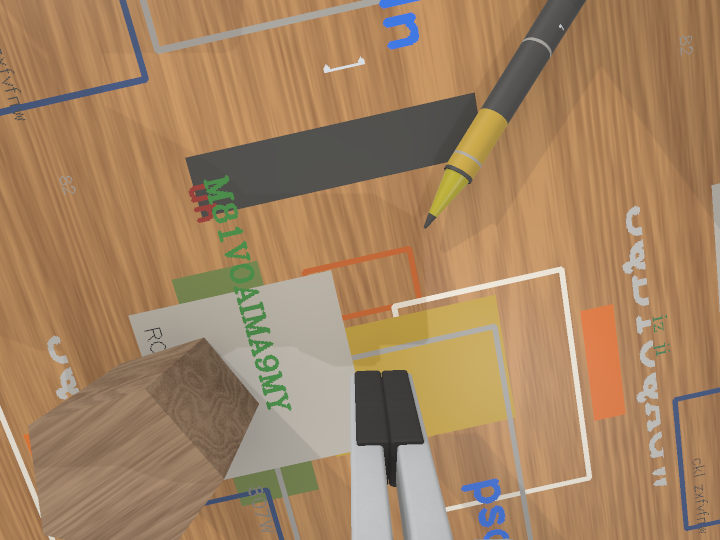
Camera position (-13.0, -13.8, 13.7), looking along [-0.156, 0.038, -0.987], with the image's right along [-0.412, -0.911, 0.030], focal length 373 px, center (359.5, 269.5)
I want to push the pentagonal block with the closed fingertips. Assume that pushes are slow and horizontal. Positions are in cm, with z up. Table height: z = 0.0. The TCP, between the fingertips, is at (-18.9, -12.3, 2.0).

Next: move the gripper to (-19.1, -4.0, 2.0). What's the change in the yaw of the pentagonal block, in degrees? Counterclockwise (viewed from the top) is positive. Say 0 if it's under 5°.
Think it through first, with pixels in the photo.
The push goes from (380, 390) to (164, 489).
In the photo, it goes mostly left.
The center of mass is at (158, 436).
The push's line passes below the center of mass.
Pushing left, below the center of mass, turns it clockwise.
Answer: -50

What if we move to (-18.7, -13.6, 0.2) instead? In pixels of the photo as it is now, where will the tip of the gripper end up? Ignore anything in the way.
(404, 348)

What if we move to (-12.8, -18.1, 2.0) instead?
(475, 143)

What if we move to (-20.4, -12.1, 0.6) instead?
(388, 407)

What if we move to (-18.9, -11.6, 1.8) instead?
(360, 395)
